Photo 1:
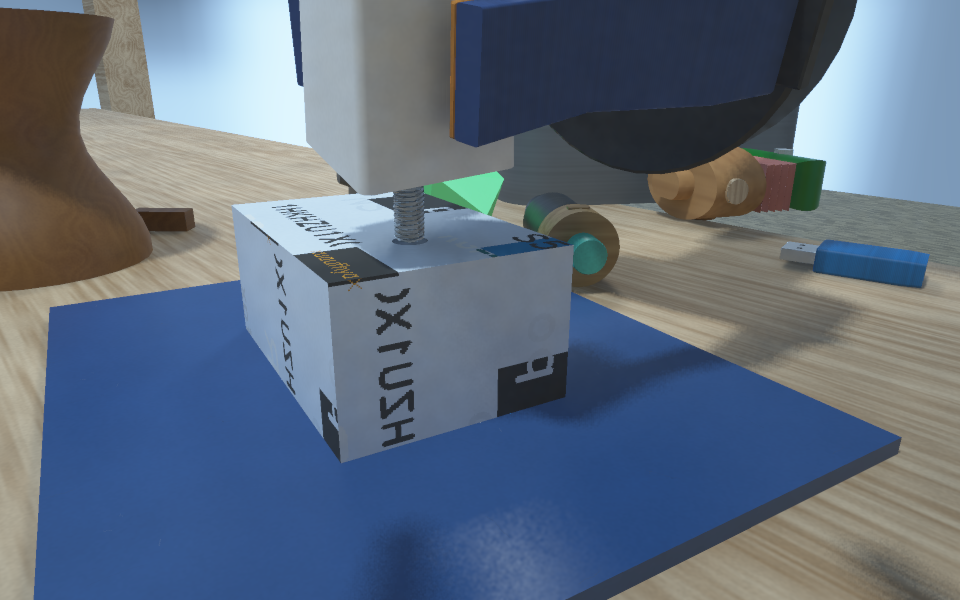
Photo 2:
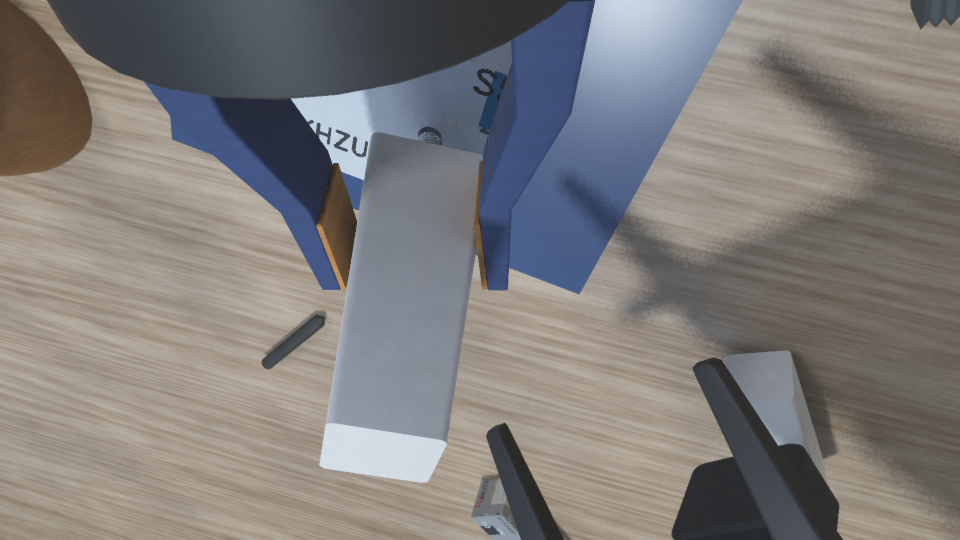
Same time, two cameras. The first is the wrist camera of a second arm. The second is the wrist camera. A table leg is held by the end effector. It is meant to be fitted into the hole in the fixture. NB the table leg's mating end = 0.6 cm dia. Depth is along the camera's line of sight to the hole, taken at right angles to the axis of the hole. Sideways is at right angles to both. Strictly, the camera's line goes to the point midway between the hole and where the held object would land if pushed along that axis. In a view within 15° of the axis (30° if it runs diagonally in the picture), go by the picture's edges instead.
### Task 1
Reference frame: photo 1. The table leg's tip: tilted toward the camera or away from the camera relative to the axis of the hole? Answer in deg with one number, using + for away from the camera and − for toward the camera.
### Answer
14
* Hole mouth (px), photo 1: (409, 240)
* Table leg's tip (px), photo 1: (409, 235)
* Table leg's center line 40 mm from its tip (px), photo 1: (403, 14)
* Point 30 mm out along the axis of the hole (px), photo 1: (405, 77)
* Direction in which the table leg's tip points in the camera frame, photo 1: [-0.04, 0.84, 0.55]
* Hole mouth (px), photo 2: (430, 138)
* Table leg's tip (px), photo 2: (429, 140)
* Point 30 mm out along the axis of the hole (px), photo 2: (392, 205)
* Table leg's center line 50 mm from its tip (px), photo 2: (405, 291)
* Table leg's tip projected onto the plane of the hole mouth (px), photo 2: (430, 138)
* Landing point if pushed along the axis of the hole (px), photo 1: (409, 240)
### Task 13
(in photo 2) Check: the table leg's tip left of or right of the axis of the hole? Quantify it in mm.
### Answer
0.0 mm
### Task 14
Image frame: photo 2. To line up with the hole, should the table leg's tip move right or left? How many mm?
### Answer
0.0 mm
